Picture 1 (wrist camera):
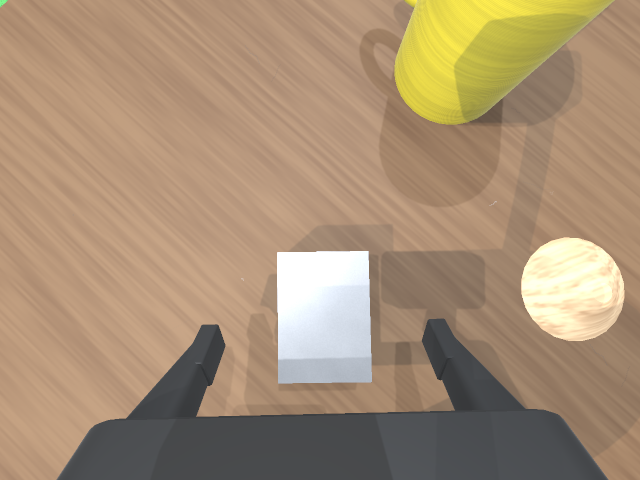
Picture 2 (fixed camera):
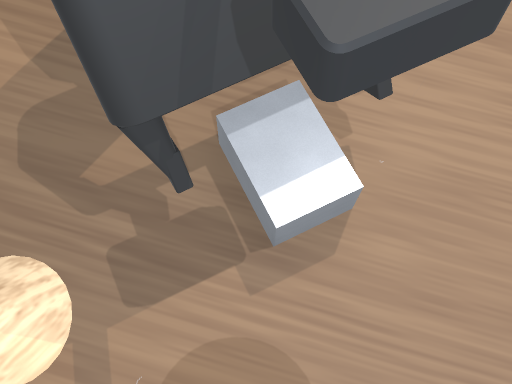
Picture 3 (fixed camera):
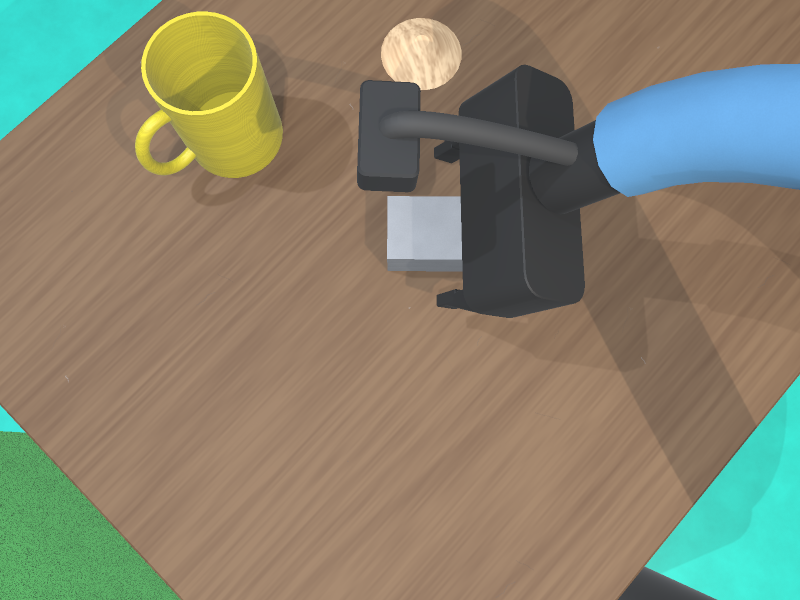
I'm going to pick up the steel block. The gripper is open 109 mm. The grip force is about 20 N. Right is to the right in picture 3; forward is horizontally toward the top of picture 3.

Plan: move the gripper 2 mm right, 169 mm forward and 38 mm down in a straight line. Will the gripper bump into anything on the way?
Yes
